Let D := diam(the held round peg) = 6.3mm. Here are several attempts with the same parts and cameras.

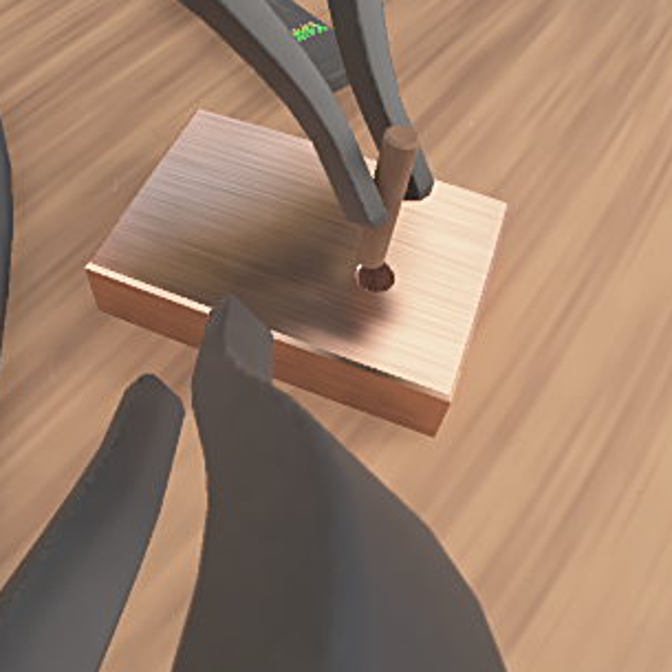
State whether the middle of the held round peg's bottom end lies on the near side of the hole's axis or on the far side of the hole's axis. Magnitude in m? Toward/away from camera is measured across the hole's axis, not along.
far side, 0.002 m
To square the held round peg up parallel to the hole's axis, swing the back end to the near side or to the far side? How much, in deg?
near side, 4°

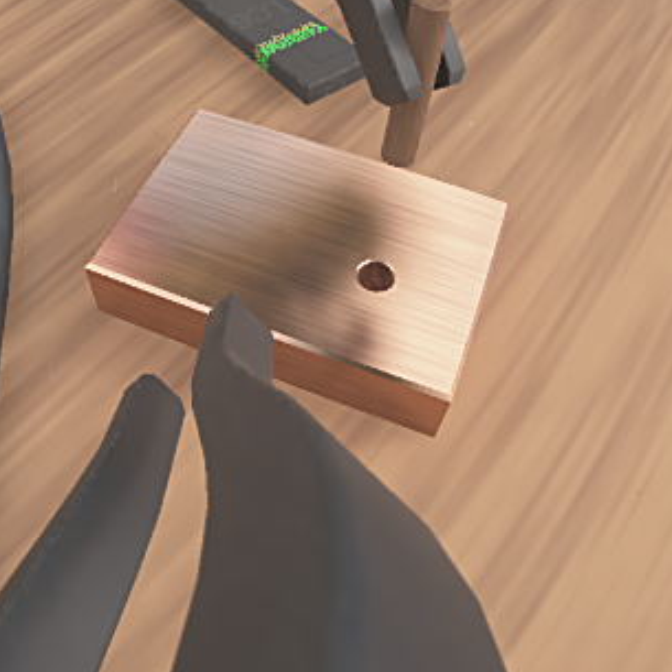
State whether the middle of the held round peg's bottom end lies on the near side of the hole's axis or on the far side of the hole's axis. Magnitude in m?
far side, 0.006 m
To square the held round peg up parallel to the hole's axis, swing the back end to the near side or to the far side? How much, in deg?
near side, 6°

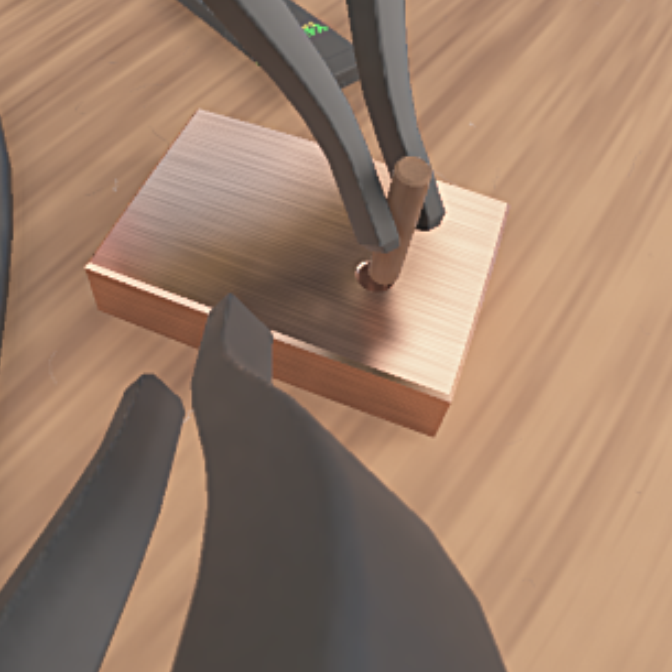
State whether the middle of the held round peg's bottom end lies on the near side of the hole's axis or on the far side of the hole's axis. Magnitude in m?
near side, 0.001 m
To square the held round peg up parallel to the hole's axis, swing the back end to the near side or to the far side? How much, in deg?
far side, 4°

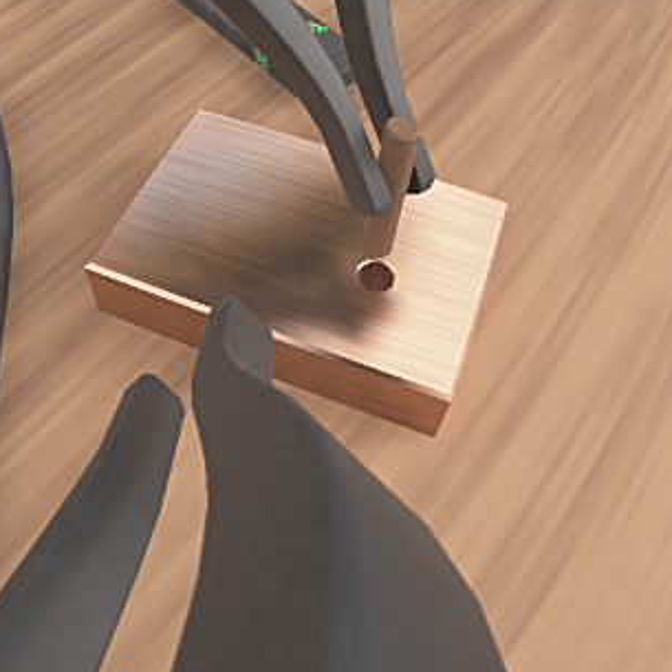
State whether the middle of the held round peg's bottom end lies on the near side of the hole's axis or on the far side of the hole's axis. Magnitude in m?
far side, 0.004 m
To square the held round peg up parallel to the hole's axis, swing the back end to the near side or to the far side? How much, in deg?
near side, 2°

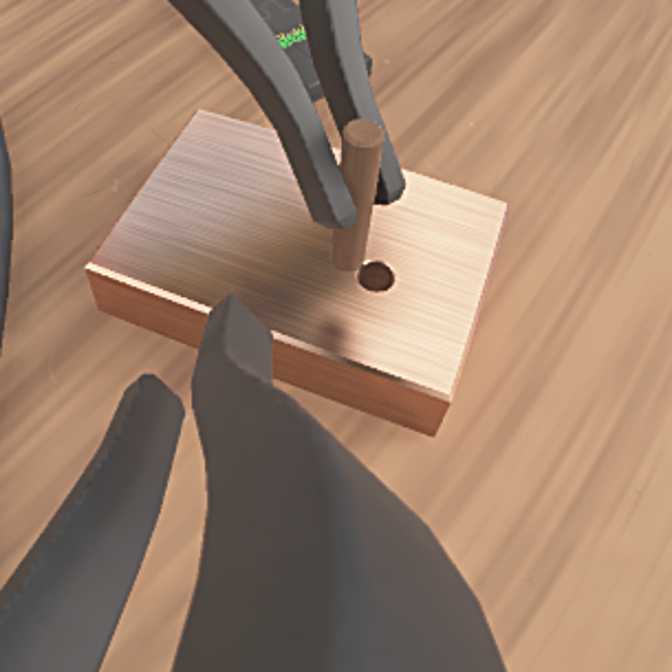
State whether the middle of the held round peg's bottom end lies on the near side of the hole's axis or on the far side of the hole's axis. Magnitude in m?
near side, 0.007 m
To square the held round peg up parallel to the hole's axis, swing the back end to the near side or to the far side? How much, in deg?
0°

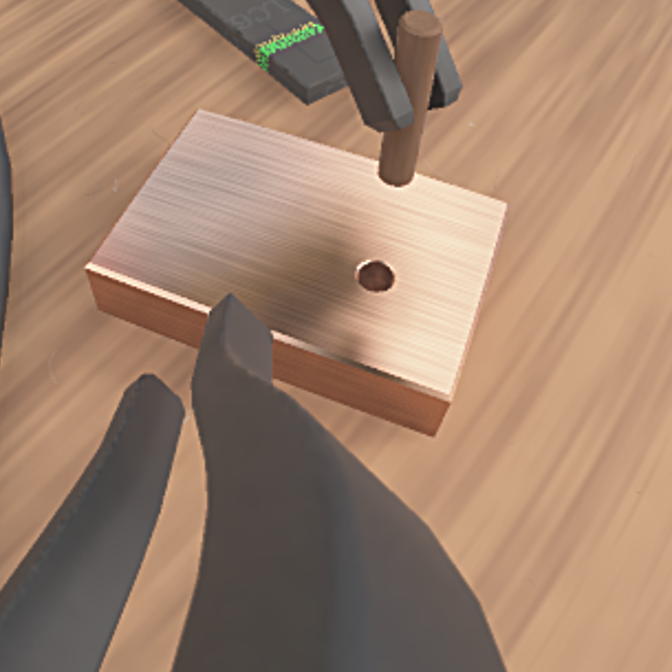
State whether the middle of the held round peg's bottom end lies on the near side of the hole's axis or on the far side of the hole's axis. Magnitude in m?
0.000 m
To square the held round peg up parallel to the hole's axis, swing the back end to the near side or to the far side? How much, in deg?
0°
